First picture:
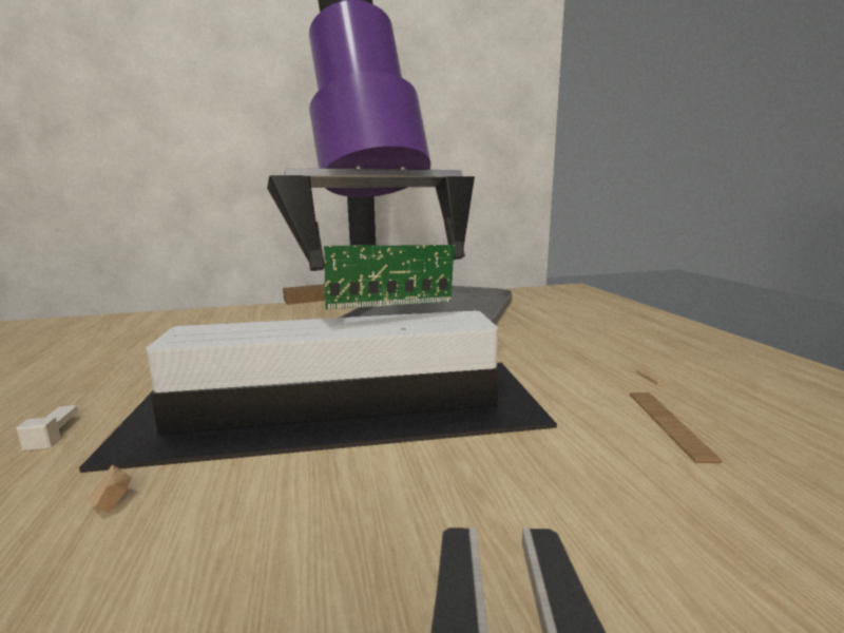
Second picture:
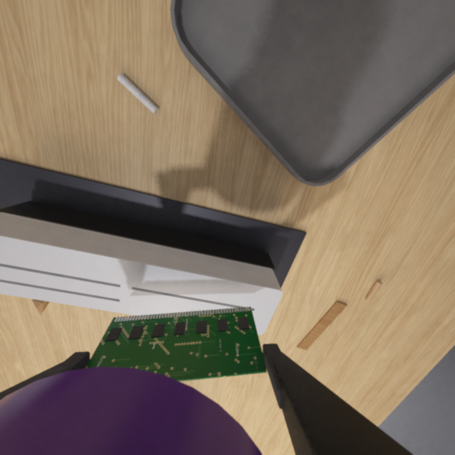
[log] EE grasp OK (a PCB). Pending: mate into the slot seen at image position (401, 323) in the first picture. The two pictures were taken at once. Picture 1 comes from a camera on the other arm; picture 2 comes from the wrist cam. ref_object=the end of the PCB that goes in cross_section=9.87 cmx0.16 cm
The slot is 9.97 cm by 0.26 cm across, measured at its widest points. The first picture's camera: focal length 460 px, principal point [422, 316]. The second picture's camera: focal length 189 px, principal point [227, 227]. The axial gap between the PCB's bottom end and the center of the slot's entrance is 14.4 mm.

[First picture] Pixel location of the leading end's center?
[391, 305]

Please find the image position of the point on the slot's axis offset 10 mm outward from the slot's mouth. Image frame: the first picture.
[401, 310]

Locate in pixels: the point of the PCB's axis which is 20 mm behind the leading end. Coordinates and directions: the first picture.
[392, 278]

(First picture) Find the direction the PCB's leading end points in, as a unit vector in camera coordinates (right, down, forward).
[-0.04, 0.96, 0.26]

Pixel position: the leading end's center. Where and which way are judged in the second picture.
[184, 312]

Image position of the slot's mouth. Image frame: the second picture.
[195, 299]

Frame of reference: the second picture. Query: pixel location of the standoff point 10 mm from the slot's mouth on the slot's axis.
[194, 309]

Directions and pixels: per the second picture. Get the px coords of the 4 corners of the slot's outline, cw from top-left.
[134, 287], [253, 308], [252, 310], [134, 289]

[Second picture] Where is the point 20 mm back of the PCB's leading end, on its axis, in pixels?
[180, 338]

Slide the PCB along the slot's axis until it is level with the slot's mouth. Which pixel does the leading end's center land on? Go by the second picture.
[187, 297]

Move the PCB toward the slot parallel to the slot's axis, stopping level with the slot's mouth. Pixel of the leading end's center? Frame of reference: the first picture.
[392, 323]

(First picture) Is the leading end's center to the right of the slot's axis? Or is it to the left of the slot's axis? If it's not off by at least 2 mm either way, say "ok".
left

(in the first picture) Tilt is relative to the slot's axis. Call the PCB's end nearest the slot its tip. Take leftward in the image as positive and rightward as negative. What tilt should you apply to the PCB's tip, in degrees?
-3°

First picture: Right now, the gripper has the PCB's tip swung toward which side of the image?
Left

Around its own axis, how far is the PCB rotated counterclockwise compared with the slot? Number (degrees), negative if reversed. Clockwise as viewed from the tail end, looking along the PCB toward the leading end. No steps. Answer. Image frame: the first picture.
16

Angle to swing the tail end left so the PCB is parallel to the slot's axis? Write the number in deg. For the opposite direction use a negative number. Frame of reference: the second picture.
3

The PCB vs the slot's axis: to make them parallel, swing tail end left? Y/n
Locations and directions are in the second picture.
yes
